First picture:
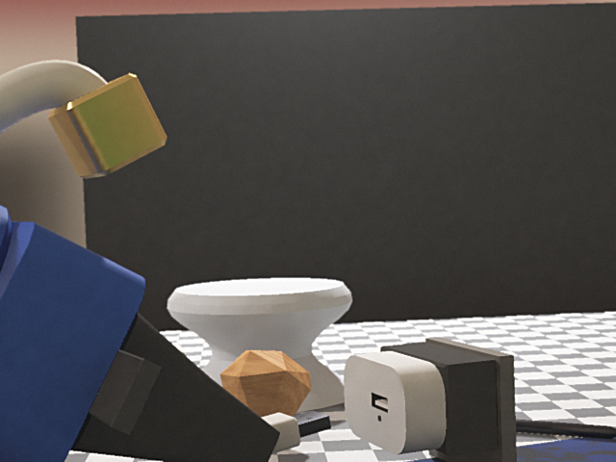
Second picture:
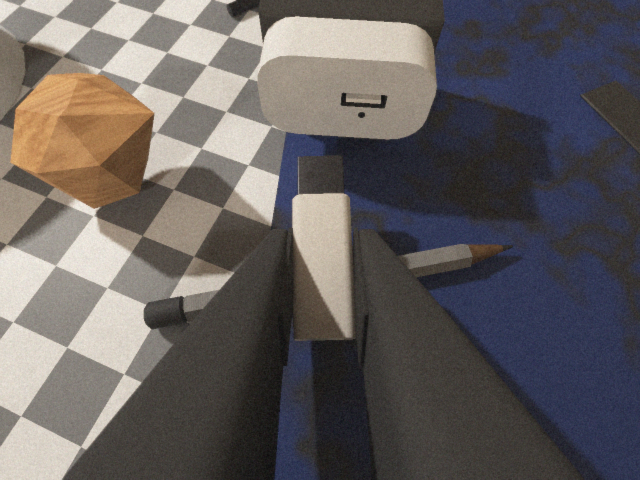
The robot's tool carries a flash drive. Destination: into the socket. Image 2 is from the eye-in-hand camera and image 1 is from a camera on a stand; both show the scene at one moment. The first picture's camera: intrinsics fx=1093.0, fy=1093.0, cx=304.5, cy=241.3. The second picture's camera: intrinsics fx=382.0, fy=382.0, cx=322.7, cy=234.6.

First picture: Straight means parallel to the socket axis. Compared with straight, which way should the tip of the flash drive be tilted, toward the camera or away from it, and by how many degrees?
Toward the camera, 4°

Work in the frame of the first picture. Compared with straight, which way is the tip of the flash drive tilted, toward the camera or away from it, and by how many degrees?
Away from the camera, 4°

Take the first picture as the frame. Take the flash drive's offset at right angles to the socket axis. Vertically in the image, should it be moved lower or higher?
Higher

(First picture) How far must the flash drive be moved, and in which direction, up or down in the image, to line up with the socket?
3.2 mm up

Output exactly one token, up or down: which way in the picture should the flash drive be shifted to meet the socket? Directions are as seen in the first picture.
up

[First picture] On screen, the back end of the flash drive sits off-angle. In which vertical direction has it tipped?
Down

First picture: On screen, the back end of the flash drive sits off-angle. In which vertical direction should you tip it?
Up

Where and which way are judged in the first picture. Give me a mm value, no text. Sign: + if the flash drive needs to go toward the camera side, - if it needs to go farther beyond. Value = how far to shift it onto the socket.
11.7
